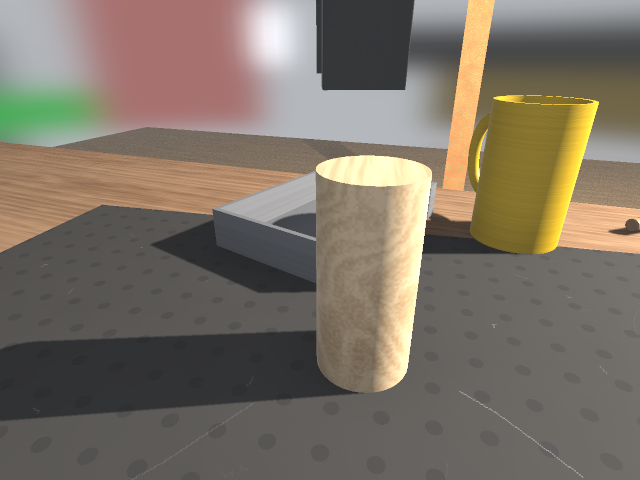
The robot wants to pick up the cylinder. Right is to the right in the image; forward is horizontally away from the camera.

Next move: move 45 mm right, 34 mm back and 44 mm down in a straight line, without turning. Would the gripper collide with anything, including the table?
Yes.
